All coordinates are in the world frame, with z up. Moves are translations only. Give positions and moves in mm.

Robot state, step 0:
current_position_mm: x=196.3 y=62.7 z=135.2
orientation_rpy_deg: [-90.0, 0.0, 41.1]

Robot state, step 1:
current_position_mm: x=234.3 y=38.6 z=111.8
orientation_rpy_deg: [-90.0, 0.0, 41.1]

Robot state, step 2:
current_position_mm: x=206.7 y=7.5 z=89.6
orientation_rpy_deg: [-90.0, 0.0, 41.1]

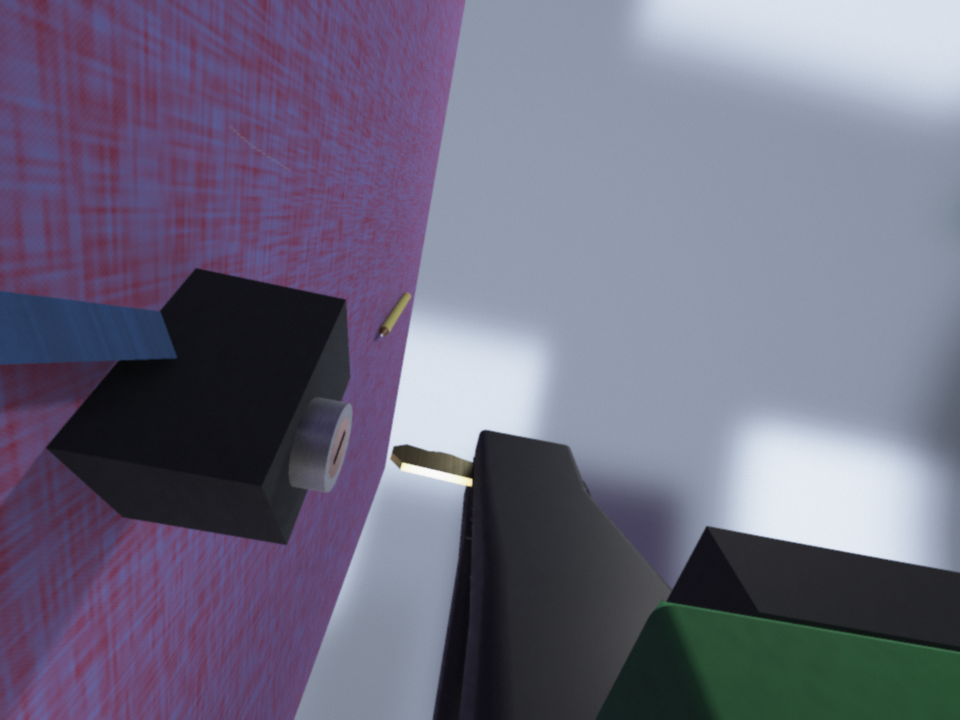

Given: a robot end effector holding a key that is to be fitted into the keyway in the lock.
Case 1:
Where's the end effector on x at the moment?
206.7
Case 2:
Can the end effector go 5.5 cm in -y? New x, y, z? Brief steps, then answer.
Now at x=206.7 y=7.5 z=89.6
Move by x=0.0 y=-55.0 z=0.0
x: 206.7 + 0.0 = 206.7
y: 7.5 - 55.0 = -47.5
z: 89.6 + 0.0 = 89.6
Final answer: x=206.7 y=-47.5 z=89.6
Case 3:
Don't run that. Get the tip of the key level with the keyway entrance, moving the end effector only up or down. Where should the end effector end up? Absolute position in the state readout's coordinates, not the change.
x=206.7 y=7.5 z=77.3
